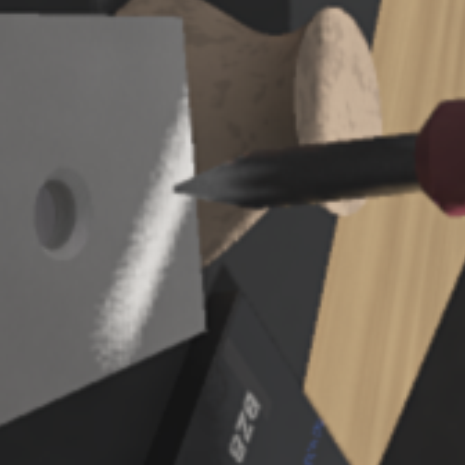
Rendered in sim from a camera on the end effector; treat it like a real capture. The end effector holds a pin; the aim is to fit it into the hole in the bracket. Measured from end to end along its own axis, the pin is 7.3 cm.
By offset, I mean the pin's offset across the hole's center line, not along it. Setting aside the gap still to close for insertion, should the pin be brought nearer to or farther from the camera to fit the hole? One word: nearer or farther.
nearer

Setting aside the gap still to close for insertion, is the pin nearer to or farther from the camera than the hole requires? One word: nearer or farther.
farther

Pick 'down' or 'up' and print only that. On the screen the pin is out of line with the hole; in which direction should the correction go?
down
